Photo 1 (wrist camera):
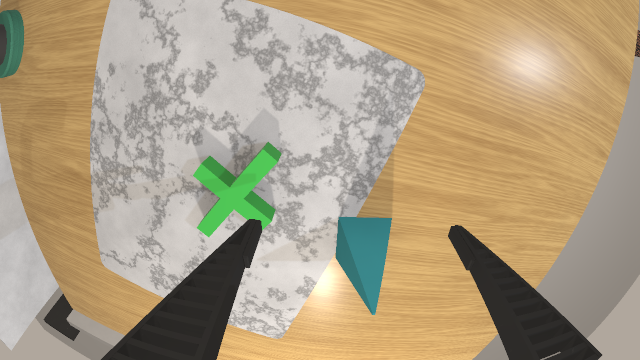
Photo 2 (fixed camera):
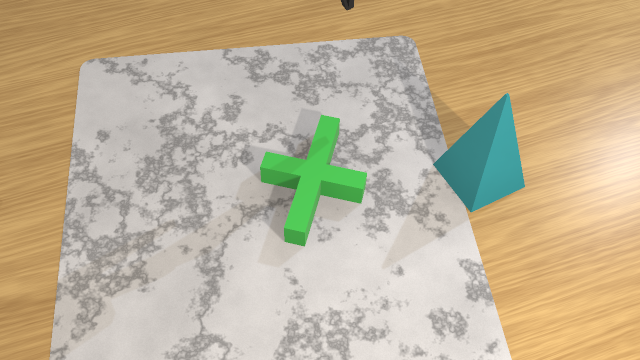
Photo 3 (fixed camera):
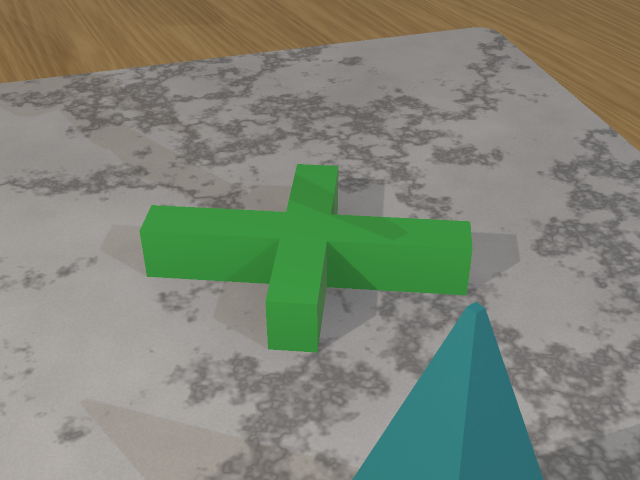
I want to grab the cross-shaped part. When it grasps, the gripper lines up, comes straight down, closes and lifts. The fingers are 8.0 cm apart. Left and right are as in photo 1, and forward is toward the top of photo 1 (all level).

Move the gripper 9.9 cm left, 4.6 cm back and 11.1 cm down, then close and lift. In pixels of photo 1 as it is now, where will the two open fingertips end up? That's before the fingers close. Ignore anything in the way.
(190, 191) and (273, 196)

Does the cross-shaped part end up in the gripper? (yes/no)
yes

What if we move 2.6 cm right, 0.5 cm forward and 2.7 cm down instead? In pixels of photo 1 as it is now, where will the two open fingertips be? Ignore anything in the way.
(326, 185) and (475, 190)

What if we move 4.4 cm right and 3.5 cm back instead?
(362, 286) and (500, 277)
